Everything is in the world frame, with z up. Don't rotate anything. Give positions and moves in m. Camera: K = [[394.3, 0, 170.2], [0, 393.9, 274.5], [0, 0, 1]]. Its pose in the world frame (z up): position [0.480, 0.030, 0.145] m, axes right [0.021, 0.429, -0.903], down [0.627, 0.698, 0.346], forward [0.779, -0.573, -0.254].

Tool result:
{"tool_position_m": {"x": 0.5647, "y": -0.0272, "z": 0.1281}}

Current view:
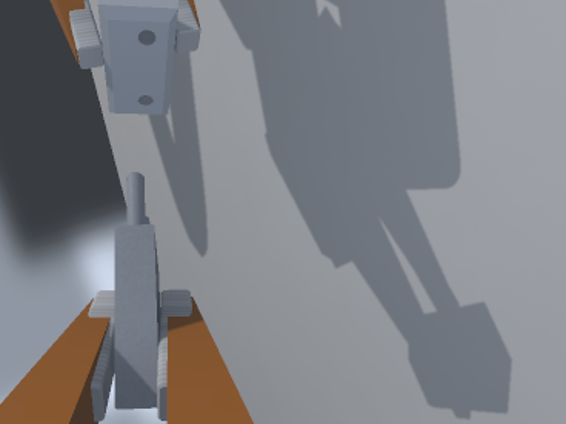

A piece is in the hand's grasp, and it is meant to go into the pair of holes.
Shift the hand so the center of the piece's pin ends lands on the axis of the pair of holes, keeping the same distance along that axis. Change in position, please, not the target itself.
{"x": 0.0003, "y": 0.0008, "z": -0.0021}

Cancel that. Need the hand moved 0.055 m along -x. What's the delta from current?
{"x": -0.0550, "y": 0.0000, "z": 0.0000}
